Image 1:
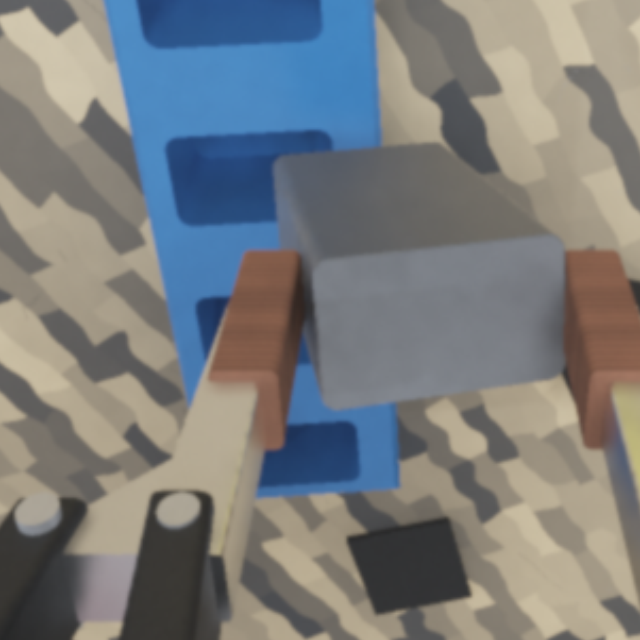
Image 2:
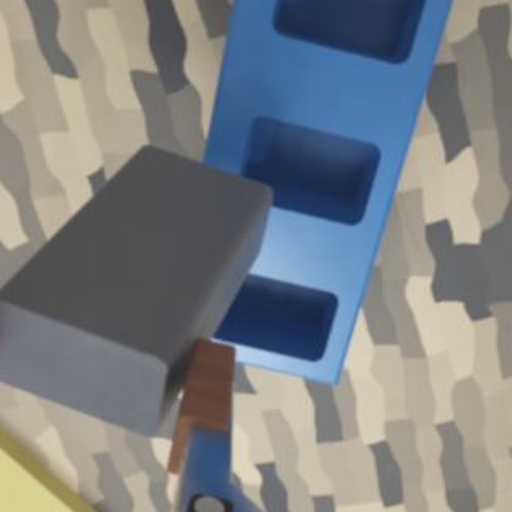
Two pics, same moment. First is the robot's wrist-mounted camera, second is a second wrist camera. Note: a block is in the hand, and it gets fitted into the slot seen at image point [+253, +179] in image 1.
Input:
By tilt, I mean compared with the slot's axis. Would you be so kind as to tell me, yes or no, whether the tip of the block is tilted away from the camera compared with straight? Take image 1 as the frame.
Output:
Yes
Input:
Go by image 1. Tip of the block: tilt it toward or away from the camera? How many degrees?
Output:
Toward, 19°
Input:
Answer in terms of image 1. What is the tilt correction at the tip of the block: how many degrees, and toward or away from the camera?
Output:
19° toward the camera
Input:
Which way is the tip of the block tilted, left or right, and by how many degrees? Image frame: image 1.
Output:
Left, 7 degrees
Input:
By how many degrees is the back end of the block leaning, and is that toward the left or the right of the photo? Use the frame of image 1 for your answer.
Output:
7°, toward the right.
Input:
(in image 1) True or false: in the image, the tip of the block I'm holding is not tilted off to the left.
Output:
False
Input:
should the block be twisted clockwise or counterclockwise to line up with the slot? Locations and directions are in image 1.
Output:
counterclockwise
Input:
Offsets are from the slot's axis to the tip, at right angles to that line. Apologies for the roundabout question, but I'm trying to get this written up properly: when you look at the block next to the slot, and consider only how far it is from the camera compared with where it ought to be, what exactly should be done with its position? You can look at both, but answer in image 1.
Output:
Move it farther from the camera
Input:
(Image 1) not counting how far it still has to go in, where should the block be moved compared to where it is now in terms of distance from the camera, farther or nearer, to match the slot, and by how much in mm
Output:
farther, 13.2 mm
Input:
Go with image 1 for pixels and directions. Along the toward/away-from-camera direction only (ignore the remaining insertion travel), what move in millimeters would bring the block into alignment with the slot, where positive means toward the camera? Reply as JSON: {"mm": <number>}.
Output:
{"mm": -13.2}
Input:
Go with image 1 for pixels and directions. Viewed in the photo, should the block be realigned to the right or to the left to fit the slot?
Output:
Left
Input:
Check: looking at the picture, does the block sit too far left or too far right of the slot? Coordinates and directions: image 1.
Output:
Too far right
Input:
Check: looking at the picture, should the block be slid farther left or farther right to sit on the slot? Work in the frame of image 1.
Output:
Farther left
